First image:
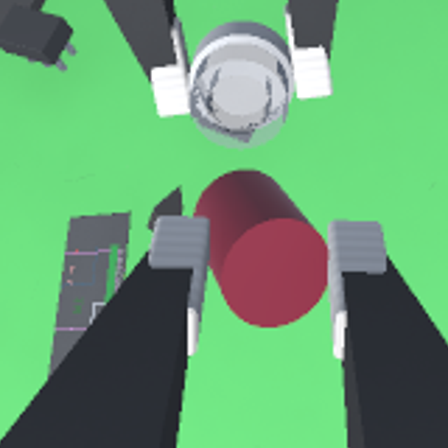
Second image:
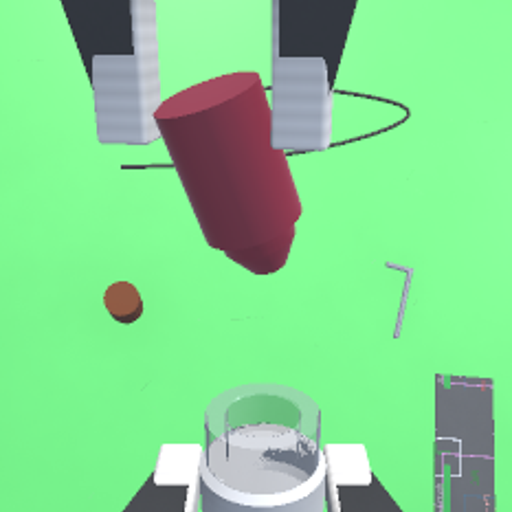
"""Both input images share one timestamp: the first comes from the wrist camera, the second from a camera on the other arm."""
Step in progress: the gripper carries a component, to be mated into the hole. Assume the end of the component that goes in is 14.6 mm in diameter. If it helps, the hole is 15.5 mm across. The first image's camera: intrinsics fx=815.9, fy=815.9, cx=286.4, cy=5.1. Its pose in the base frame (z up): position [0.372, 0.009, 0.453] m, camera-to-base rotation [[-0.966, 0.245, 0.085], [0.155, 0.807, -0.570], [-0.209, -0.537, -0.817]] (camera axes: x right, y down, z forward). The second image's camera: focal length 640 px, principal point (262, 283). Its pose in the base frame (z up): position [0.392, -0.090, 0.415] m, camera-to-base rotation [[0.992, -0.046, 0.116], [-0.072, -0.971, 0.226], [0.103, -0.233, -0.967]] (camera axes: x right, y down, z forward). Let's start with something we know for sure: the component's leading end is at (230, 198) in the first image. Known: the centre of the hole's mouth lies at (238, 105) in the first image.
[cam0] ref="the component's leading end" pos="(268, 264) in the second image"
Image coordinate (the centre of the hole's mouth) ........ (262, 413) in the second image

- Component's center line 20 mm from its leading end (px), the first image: (254, 237)
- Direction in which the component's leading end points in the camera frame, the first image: [-0.29, -0.13, 0.95]
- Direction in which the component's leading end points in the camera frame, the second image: [0.31, 0.81, 0.50]
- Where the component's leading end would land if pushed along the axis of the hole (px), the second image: (268, 397)
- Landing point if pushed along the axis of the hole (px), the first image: (238, 128)
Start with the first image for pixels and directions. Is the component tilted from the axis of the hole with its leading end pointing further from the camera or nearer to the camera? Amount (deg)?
14 deg further
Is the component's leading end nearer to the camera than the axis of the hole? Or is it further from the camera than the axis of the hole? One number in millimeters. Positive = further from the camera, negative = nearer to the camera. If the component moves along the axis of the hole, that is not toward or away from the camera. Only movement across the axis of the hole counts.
+6.2
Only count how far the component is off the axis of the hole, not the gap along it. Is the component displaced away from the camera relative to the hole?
Yes
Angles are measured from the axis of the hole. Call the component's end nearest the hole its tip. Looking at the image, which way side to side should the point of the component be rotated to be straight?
Right
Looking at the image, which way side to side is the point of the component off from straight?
Left
